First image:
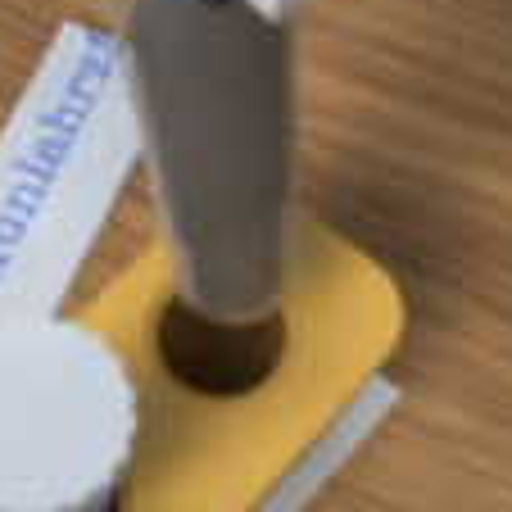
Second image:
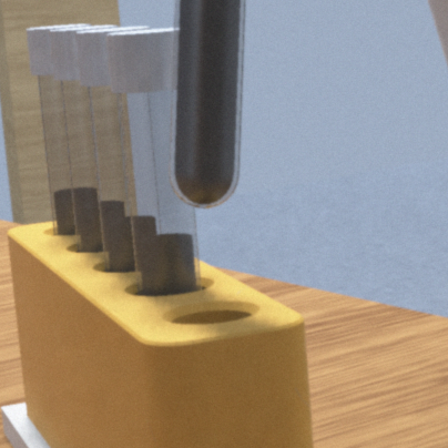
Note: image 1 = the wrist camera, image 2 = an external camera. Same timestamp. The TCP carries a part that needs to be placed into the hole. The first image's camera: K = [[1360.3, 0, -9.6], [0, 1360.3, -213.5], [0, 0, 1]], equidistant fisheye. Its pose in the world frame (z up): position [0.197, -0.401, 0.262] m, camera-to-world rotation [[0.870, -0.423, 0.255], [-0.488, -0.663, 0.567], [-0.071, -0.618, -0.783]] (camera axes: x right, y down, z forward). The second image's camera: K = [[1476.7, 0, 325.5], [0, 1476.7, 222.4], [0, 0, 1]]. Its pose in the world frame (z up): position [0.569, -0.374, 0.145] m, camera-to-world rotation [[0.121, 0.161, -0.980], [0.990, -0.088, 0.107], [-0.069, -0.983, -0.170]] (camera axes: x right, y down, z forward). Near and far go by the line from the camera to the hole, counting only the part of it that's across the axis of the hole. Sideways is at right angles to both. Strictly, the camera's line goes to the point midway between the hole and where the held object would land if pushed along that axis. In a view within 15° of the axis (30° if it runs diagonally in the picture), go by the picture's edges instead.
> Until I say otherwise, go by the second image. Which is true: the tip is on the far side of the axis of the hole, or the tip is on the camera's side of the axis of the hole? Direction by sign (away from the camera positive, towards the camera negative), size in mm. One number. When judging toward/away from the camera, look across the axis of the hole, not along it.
0
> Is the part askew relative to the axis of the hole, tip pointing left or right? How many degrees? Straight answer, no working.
7 degrees left
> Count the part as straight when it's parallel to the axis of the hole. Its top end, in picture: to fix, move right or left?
left
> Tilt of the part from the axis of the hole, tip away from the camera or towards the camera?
towards
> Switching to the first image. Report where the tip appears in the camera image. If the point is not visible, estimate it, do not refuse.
(237, 281)
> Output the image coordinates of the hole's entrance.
(222, 332)
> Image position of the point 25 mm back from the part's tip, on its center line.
(228, 203)
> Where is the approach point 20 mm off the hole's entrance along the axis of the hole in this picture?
(235, 292)
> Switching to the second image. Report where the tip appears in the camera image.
(203, 207)
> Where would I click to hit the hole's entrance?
(211, 312)
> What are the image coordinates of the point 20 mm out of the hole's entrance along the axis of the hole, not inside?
(203, 226)
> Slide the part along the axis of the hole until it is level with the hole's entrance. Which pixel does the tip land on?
(211, 312)
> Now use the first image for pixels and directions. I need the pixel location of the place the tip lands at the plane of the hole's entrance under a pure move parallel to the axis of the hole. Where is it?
(222, 331)
